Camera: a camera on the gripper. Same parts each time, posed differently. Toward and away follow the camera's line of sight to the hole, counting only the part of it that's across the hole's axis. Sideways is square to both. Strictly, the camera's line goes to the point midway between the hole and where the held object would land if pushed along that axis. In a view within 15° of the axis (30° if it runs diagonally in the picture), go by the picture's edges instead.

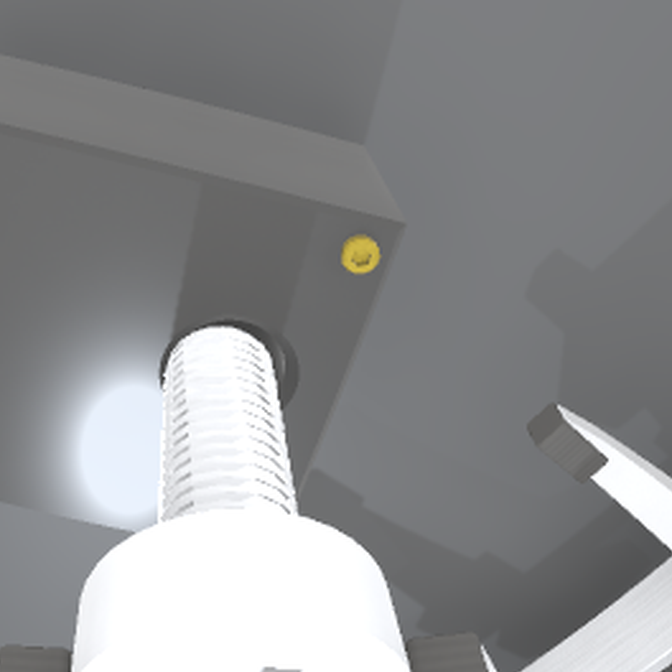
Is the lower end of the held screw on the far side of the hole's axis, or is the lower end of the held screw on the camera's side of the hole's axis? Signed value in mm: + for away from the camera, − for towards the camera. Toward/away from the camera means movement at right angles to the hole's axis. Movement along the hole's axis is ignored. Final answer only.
-1.2

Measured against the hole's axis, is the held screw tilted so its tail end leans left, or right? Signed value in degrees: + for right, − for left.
+1.6

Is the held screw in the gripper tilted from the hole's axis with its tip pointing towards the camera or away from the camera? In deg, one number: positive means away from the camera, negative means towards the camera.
+1.9

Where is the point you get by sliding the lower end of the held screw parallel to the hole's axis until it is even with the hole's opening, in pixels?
(218, 369)

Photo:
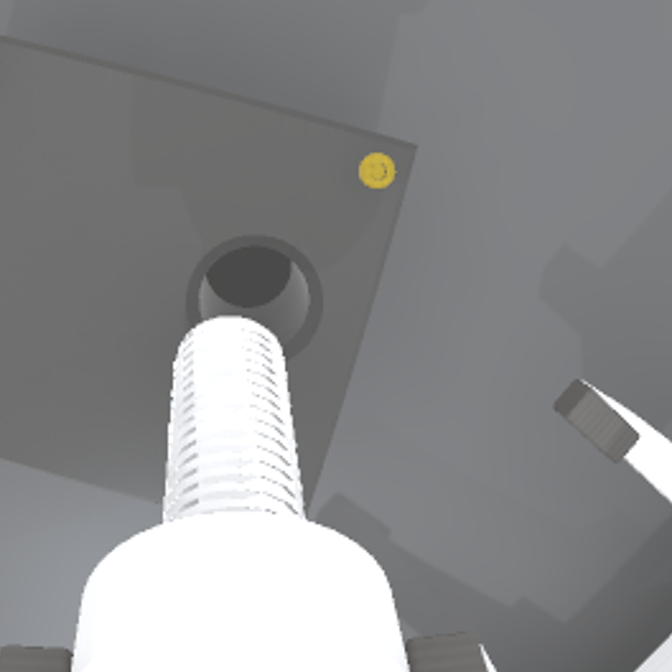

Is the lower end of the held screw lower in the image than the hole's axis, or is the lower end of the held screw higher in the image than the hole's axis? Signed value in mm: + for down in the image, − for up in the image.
+7.4

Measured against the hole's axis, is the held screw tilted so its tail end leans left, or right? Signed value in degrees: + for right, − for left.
+0.3

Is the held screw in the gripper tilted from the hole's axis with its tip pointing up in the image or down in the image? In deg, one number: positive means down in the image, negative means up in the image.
-15.9

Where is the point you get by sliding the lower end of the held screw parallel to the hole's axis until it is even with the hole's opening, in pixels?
(229, 350)

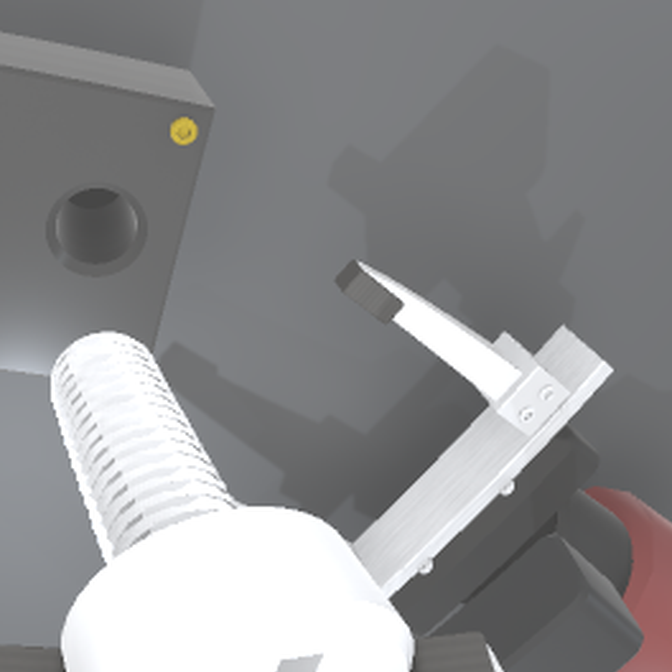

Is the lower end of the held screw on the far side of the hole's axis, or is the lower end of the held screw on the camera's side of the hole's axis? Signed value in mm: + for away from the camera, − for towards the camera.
+0.7

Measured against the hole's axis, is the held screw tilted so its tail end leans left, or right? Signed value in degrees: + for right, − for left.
+9.3

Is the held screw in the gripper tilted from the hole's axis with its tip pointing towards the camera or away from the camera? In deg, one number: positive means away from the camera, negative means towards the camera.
+0.9

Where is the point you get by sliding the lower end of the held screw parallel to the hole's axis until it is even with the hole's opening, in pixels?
(89, 234)

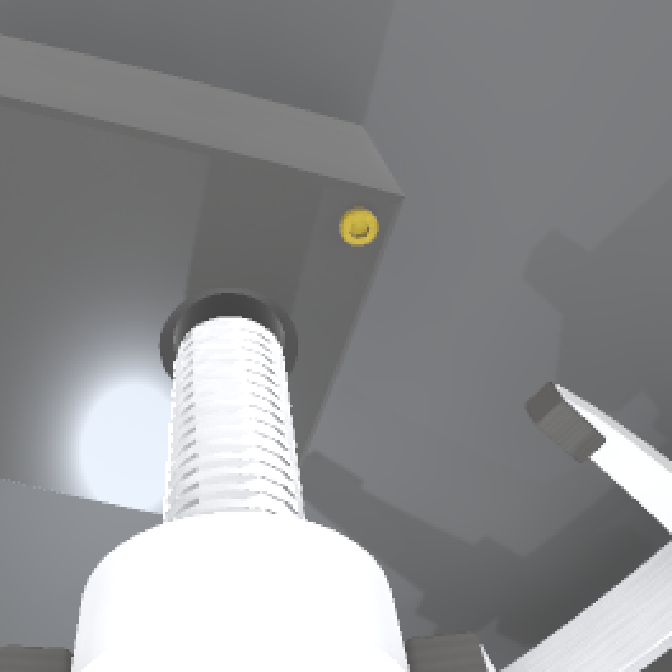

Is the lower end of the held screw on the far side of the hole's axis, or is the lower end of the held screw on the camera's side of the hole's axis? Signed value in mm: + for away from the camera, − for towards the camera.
0.0

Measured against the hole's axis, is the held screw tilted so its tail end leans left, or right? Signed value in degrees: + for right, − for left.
0.0

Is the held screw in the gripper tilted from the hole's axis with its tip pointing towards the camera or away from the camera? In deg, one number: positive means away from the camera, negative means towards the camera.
0.0

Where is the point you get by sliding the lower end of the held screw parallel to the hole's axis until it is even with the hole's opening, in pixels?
(229, 348)

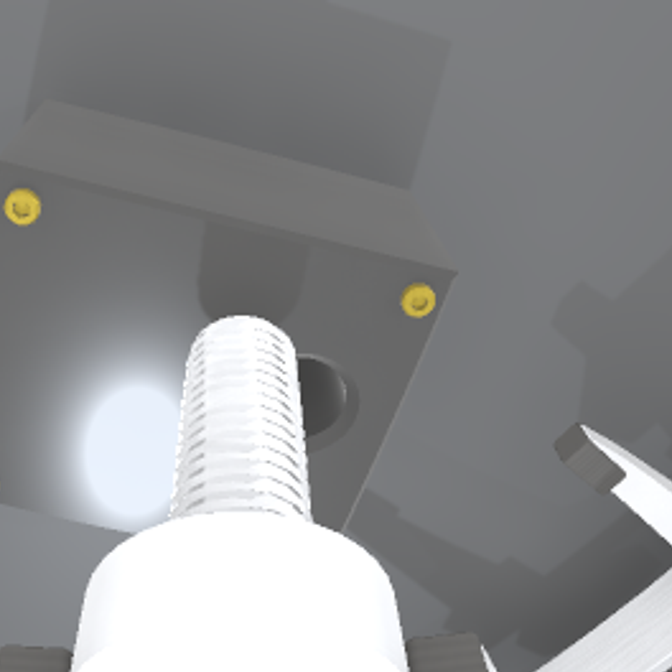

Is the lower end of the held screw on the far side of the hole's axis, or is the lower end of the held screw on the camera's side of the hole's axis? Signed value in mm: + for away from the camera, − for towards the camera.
-15.6

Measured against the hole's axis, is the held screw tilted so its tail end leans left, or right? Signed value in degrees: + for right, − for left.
-1.9

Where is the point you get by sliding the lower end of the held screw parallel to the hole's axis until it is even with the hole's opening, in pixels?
(240, 331)

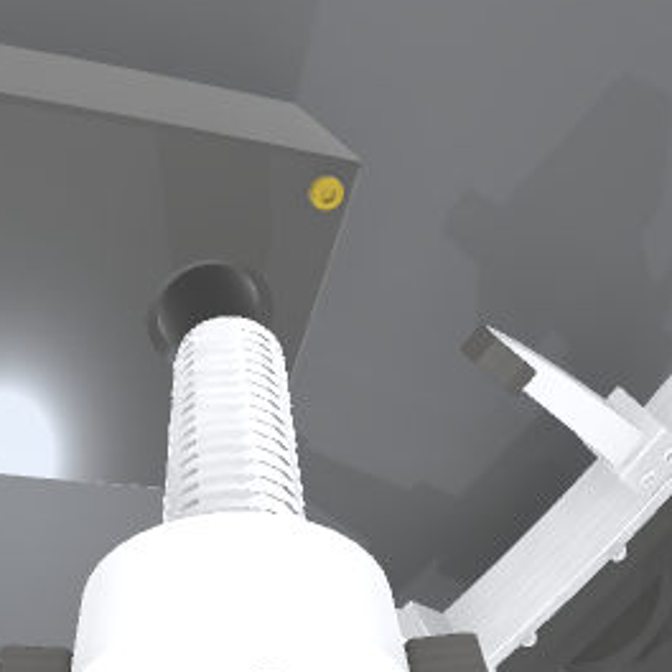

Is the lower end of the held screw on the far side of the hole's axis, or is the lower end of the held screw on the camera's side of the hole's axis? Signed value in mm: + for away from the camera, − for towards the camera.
0.0

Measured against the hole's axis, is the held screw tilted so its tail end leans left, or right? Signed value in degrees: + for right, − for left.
-11.4

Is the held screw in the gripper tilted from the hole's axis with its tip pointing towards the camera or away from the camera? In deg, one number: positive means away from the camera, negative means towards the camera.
+4.5

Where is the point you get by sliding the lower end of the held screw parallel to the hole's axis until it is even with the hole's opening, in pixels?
(211, 317)

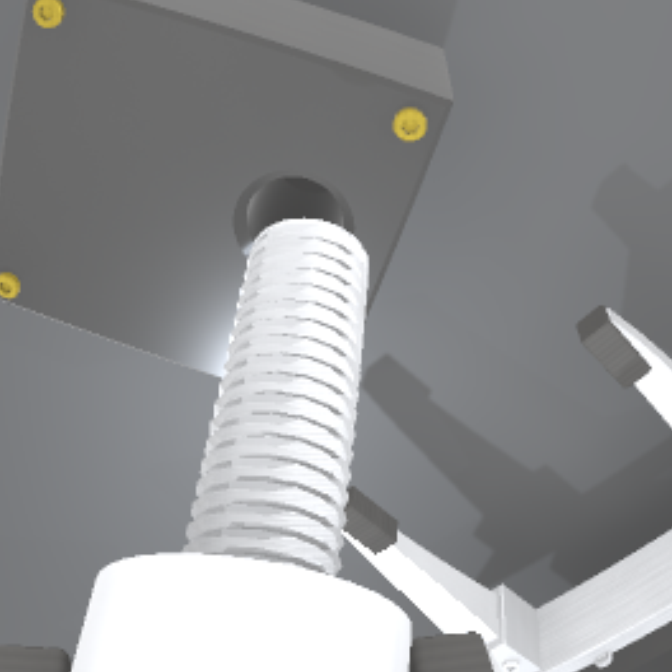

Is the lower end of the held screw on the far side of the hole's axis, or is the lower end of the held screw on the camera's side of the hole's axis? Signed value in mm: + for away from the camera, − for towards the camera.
-11.1

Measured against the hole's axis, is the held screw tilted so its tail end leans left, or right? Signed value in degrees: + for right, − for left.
+4.2

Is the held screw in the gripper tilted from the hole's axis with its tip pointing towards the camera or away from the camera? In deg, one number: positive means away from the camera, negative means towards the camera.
-16.8

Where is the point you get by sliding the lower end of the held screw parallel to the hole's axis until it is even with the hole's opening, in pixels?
(329, 174)

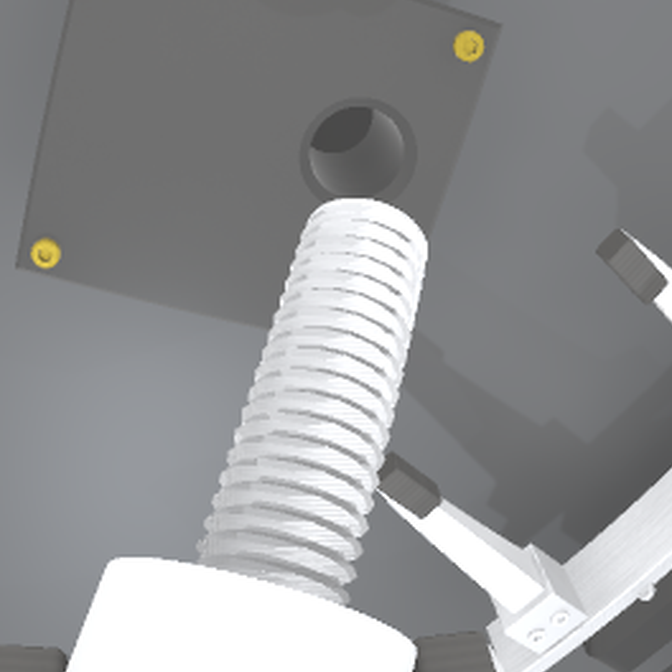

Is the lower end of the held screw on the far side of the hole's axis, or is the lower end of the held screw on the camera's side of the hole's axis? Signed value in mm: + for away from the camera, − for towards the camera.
-3.0

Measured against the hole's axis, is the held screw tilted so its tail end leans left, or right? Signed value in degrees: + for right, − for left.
-30.3

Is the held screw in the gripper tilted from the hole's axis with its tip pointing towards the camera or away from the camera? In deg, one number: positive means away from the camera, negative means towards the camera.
-18.1

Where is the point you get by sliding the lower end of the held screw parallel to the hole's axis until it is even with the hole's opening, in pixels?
(327, 154)
